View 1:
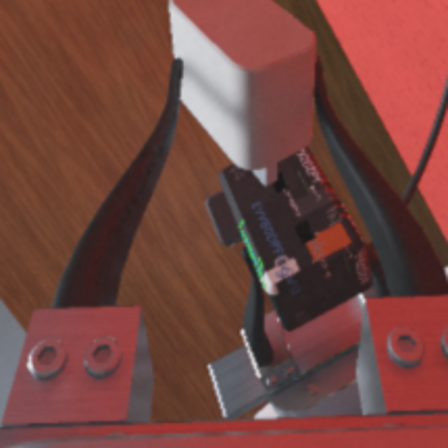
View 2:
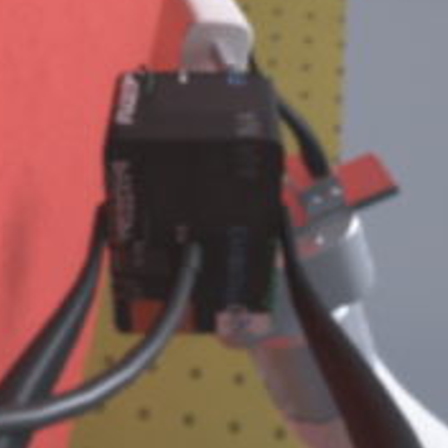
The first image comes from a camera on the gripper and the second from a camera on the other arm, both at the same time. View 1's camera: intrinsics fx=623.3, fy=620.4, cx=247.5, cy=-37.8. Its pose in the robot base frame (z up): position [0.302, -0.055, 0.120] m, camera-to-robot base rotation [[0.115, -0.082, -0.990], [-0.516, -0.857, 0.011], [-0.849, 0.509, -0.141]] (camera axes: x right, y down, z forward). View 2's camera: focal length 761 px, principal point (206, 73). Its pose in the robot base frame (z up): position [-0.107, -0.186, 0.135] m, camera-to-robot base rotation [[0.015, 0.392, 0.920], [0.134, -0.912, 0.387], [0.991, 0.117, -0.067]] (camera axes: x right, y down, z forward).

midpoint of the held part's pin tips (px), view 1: (243, 152)
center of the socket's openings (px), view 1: (291, 206)
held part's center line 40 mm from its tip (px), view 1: (239, 42)
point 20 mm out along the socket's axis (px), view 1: (280, 173)
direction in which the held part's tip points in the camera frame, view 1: [0.02, 0.87, 0.49]
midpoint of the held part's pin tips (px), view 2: (220, 100)
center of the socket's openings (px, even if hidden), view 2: (187, 171)
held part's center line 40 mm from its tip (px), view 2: (191, 41)
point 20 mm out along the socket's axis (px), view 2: (187, 127)
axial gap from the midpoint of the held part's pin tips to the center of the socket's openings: 52.3 mm
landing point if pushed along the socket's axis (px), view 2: (225, 204)
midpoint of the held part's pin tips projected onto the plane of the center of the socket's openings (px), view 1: (278, 243)

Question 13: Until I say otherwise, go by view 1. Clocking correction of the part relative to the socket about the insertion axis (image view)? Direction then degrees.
CW 12 deg

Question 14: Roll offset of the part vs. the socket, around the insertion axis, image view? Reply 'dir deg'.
ccw 12

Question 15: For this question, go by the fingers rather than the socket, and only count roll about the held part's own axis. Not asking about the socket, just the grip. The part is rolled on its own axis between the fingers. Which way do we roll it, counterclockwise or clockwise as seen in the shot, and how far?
Clockwise, 32°

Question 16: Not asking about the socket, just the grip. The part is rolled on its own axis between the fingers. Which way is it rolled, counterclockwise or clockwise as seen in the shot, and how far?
Counterclockwise, 32°

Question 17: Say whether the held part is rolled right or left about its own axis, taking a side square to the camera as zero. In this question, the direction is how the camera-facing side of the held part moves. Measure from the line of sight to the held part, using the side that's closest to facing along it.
right

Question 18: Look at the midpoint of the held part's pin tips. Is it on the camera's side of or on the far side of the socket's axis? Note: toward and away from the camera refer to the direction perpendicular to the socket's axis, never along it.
camera's side

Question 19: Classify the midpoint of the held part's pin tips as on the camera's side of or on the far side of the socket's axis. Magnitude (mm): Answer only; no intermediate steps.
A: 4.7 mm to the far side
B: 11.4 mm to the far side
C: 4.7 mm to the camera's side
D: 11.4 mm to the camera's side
D

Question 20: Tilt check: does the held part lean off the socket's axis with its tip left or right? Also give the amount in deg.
left, 13°

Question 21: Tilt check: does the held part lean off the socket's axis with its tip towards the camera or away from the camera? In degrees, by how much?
towards, 4°

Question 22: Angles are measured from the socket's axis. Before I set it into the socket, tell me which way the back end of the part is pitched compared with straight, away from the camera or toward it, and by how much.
Away from the camera by 4°

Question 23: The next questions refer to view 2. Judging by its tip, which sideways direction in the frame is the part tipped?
Right

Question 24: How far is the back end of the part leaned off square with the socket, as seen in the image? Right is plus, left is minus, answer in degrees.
-13°
